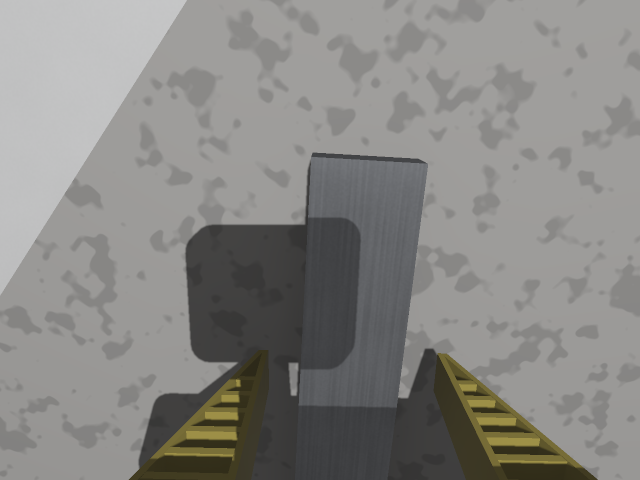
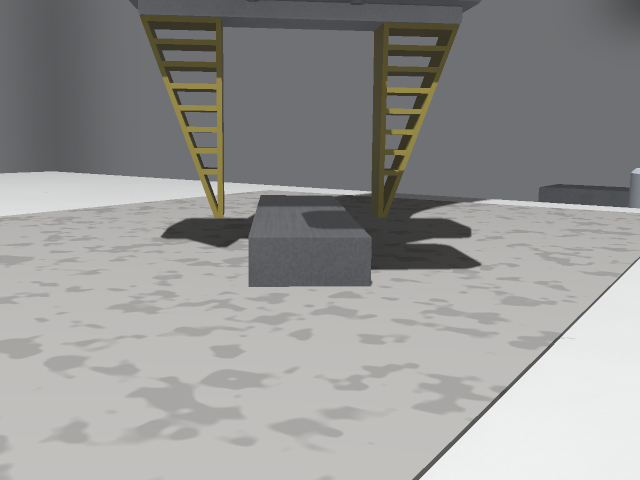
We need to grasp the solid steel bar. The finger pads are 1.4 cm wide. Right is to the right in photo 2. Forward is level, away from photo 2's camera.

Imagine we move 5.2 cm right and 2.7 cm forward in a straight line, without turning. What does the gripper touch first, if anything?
The solid steel bar
